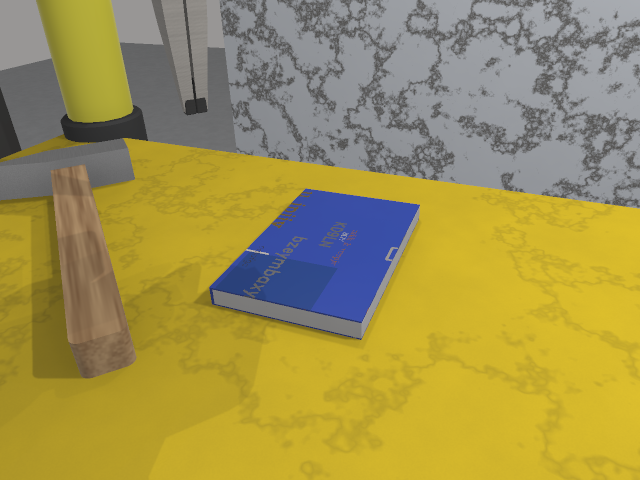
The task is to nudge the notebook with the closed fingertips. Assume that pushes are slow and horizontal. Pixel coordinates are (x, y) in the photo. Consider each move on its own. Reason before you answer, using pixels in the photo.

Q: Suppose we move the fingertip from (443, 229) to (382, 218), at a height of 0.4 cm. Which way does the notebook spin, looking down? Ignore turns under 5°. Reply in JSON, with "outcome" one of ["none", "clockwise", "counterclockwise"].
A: Center of mass: (327, 248)
Looking along the push, its line passes 5.9 cm right of the center of mass.
Pushing on the right turns it counterclockwise.
Answer: {"outcome": "counterclockwise"}

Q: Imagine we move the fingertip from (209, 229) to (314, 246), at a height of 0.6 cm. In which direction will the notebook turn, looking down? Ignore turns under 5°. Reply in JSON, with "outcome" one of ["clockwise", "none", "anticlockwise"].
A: Center of mass: (327, 248)
The line of the push goes through the center of mass.
That leaves almost no lever to turn it.
Answer: {"outcome": "none"}

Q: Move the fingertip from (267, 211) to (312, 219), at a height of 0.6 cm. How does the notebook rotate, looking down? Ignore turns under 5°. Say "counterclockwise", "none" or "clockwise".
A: Center of mass: (327, 248)
Looking along the push, its line passes 3.6 cm left of the center of mass.
Pushing on the left turns it clockwise.
Answer: clockwise
